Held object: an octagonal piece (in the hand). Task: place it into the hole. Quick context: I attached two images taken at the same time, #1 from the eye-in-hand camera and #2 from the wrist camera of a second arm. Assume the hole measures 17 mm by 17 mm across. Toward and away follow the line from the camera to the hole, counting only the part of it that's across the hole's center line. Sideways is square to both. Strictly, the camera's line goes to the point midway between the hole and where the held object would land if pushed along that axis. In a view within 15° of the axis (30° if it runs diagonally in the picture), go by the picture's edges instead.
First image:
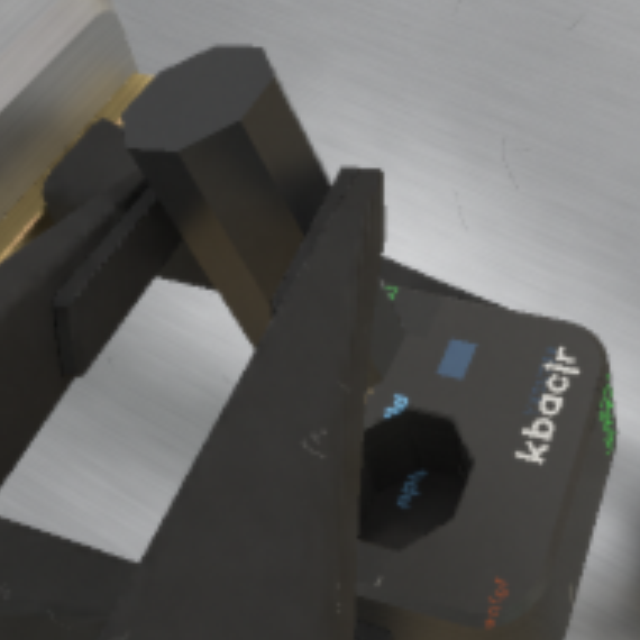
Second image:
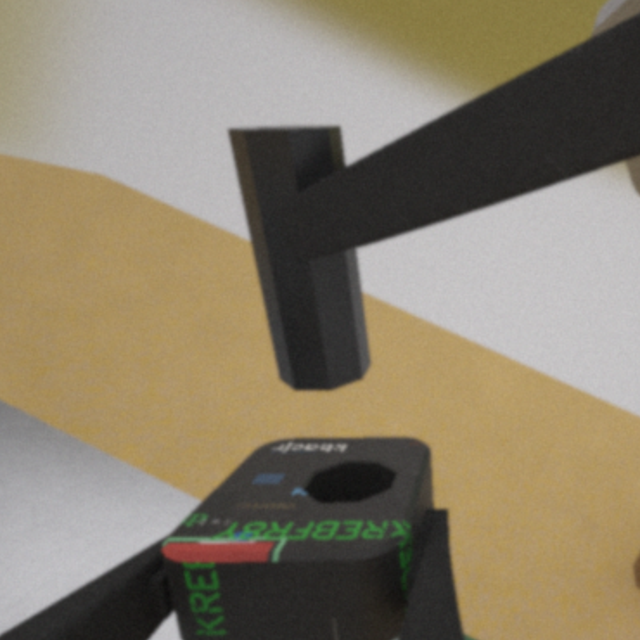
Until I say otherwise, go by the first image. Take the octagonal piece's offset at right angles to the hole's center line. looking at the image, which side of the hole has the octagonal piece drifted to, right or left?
left

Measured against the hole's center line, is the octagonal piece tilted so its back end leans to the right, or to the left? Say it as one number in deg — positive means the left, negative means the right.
7

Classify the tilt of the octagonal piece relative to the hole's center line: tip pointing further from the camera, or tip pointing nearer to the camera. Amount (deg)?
Nearer, 6 deg

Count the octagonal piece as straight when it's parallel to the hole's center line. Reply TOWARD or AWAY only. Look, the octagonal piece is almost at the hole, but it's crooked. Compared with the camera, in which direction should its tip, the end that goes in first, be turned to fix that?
AWAY

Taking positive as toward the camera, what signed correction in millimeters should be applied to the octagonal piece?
+3.6 mm

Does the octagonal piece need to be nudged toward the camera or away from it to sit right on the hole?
Toward it

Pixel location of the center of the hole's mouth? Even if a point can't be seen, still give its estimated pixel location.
(401, 474)

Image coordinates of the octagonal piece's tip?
(341, 349)

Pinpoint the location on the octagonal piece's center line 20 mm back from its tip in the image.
(277, 235)

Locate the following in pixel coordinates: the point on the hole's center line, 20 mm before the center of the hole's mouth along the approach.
(371, 384)

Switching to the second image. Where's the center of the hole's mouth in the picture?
(351, 479)

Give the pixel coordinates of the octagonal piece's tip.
(326, 371)

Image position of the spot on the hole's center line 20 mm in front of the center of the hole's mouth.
(342, 384)

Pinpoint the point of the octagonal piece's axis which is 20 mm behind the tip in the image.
(308, 263)

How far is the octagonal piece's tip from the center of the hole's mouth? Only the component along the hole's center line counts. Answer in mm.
23.8 mm

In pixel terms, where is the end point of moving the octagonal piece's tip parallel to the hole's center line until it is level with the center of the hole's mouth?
(338, 489)

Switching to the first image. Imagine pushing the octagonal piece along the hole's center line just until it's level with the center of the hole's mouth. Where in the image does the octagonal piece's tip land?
(379, 456)

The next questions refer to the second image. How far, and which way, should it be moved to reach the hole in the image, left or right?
2.5 mm right

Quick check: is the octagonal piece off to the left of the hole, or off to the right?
It's off to the left.
